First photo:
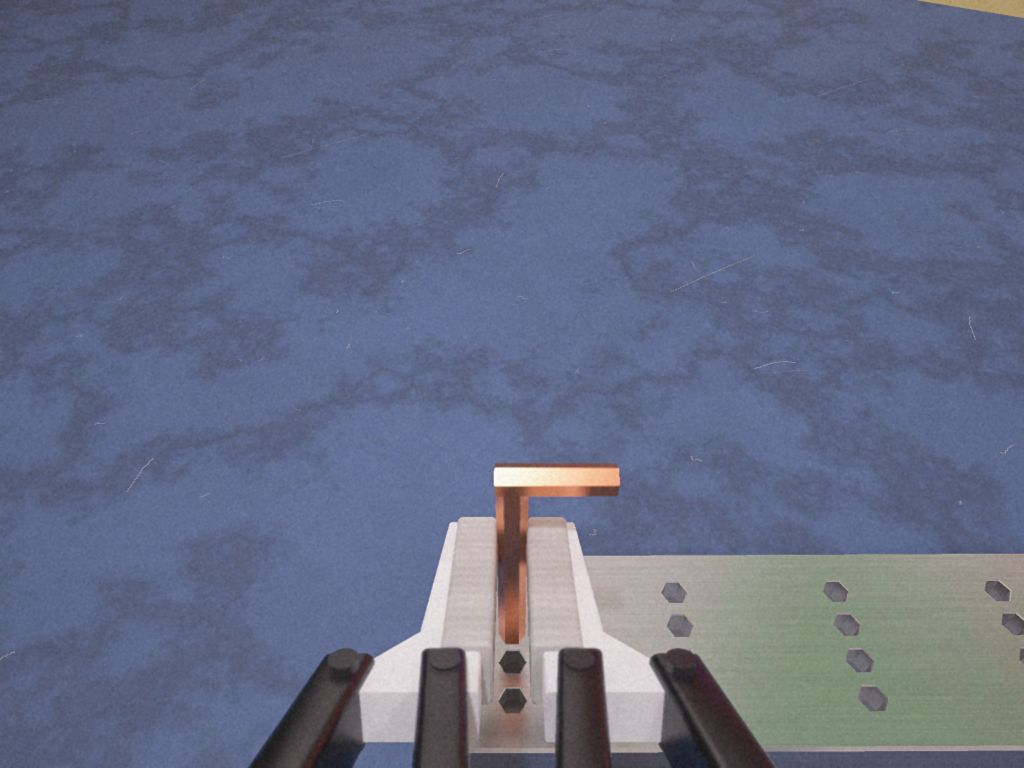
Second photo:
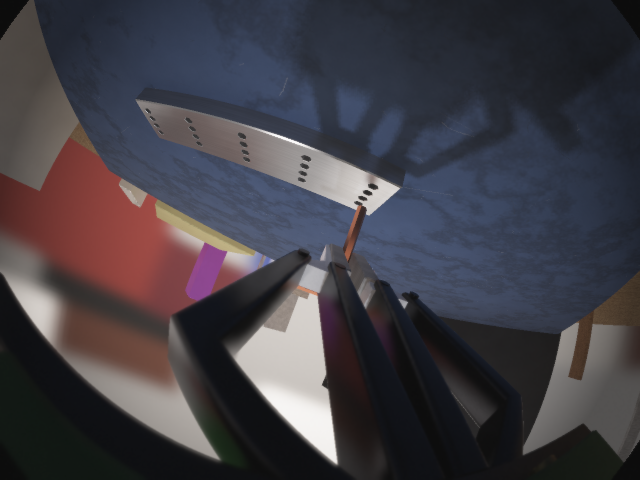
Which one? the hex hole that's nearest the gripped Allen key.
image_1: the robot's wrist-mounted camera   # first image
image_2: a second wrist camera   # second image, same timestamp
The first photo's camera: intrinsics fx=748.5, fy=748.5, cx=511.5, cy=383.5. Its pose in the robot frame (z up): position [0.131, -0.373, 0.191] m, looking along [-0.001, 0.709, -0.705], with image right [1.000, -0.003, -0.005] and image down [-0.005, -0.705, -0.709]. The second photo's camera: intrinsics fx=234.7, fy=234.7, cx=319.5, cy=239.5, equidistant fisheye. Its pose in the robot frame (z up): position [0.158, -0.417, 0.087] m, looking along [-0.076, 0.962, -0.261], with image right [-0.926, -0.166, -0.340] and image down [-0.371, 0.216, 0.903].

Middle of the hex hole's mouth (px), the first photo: (512, 661)
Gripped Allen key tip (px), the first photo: (511, 634)
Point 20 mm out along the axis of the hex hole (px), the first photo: (512, 622)
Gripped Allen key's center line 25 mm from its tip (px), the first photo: (511, 575)
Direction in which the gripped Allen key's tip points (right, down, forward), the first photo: [0.00, 0.74, 0.67]
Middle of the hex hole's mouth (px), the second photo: (367, 192)
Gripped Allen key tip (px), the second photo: (362, 207)
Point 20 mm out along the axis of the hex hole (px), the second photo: (358, 220)
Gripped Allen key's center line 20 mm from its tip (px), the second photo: (352, 236)
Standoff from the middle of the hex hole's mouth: 9.8 mm
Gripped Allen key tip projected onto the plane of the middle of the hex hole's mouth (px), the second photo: (366, 194)
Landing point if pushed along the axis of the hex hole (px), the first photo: (512, 653)

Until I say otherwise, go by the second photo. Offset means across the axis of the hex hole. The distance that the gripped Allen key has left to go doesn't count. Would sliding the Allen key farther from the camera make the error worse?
Yes

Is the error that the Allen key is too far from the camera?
Yes

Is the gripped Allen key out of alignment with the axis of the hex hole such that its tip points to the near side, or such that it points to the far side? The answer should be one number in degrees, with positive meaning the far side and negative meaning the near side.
-3

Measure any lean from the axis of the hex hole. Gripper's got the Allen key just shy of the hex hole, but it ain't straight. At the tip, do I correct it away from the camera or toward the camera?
Away

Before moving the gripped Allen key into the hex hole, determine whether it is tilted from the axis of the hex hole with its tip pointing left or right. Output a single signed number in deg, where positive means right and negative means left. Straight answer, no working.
1

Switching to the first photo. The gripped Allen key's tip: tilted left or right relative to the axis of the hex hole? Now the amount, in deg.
0°
